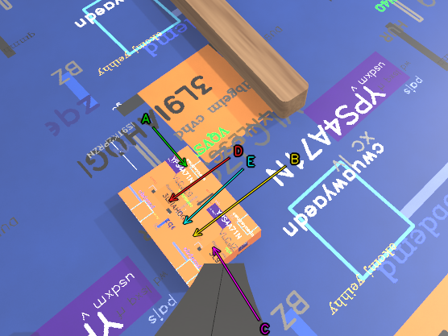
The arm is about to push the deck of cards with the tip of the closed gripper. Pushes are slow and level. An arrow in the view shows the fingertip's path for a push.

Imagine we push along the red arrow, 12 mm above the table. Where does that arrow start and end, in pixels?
From (229, 157) to (170, 200)

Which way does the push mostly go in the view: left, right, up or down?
left

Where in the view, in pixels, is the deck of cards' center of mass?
(190, 215)

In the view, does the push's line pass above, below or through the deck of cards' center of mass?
Above it

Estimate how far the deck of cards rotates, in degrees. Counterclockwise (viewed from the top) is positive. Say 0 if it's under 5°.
37
